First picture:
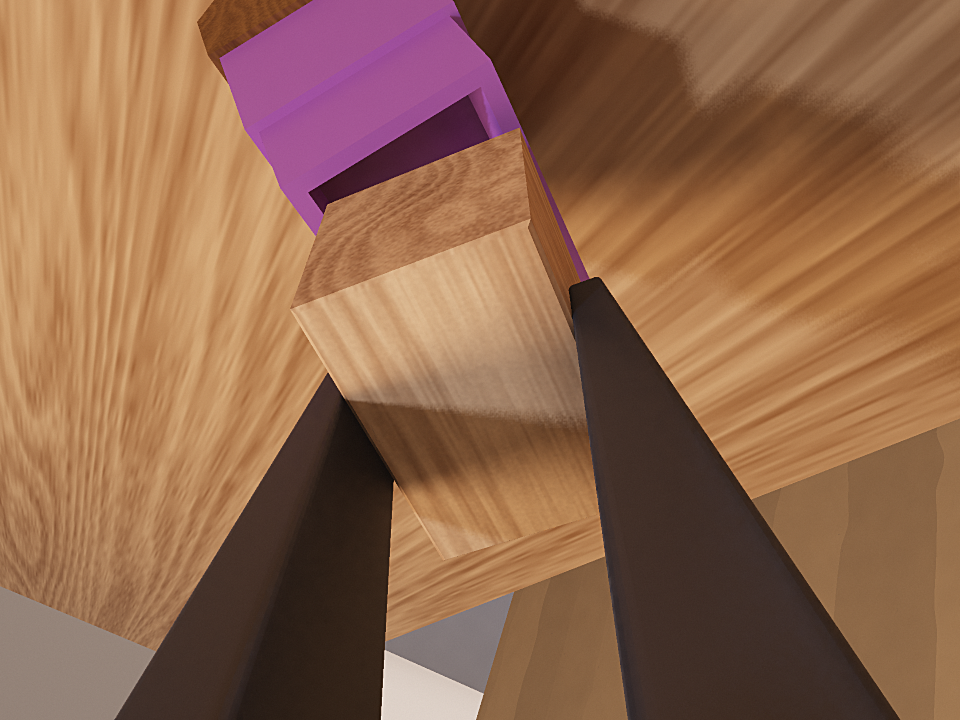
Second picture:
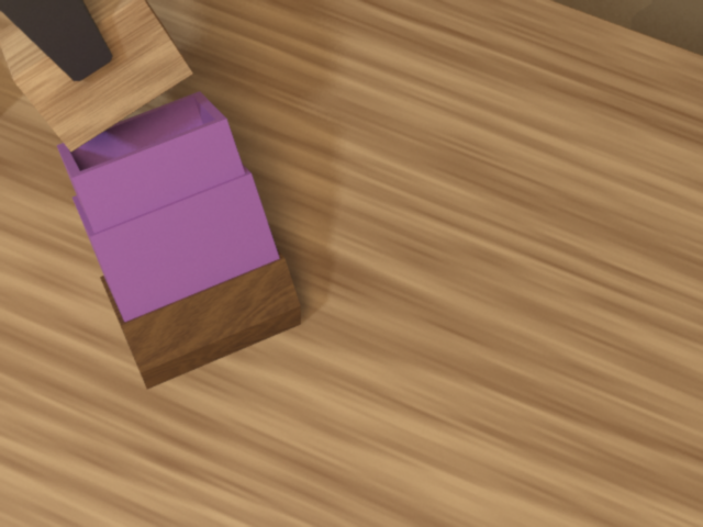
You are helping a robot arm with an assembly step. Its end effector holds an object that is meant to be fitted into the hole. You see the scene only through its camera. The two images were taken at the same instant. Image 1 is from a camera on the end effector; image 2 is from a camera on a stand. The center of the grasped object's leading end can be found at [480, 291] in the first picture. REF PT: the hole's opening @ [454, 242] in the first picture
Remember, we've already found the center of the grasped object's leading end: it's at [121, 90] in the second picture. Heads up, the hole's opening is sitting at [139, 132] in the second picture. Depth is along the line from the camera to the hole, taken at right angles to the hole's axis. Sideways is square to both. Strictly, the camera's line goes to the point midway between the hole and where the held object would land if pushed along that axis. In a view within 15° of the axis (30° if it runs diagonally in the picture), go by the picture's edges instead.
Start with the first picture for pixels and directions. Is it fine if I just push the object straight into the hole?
No. Tilt the object's back end 14.4° right and 15.7° away from the camera, pivoting on its leading end. Twist it 3.2° counterclockwise, as seen from its back end. Move the object 0.7 mm right and 1.0 mm away from the camera. Then guide it straight in.
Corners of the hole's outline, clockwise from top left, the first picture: [307, 192], [480, 86], [574, 284], [433, 368]
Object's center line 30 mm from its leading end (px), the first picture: [481, 383]
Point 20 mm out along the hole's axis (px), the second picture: [121, 84]
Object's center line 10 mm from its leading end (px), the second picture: [107, 71]
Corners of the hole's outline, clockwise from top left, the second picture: [66, 144], [193, 96], [215, 119], [79, 171]
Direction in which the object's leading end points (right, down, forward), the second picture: [0.39, 0.61, 0.68]
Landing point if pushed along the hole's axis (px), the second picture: [137, 133]
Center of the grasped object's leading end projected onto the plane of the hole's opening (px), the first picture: [449, 241]
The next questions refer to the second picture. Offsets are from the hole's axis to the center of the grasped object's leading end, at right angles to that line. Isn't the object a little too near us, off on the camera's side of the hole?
Yes
